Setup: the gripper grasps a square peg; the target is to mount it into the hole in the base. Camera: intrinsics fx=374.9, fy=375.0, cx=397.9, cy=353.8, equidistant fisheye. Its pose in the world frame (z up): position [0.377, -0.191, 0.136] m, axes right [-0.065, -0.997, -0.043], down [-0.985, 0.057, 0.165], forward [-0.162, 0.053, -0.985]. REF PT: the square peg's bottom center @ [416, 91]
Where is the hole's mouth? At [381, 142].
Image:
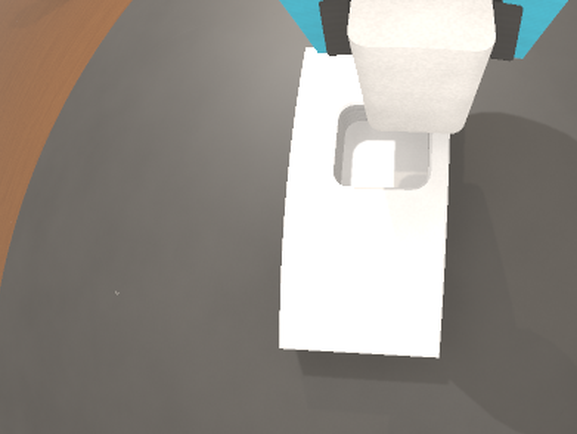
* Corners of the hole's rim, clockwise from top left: [339, 104], [430, 104], [427, 188], [331, 186]
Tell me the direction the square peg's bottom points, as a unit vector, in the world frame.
[0.00, 0.03, -1.00]
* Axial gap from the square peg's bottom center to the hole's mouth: 0.009 m
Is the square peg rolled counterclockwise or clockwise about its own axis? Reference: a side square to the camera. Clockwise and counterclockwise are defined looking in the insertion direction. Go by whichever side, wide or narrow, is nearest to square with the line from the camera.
Counterclockwise
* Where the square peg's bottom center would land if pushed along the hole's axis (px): [416, 104]
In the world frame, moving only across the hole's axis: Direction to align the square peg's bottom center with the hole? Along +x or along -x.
-x
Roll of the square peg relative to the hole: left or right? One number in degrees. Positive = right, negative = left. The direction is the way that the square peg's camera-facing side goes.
1
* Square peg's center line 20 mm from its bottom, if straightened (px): [416, 57]
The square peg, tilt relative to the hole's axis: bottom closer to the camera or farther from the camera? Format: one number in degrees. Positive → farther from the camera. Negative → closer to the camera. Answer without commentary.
0
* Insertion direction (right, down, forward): [0.04, -0.16, 0.99]
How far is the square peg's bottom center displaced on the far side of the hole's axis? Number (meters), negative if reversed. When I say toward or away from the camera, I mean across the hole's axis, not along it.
0.014
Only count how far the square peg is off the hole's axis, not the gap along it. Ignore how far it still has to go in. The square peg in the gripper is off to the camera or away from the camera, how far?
Away from the camera, 14 mm.
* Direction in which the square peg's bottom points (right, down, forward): [0.02, -0.17, 0.99]
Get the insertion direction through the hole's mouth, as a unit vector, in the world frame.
[0.00, 0.00, -1.00]
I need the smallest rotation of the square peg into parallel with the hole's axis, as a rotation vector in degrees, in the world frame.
[-1, 0, 0]
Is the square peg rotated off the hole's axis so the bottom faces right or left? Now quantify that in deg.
1 deg left
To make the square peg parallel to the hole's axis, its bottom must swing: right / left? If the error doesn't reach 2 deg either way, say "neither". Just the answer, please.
neither
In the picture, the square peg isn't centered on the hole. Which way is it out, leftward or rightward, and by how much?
Rightward, 13 mm
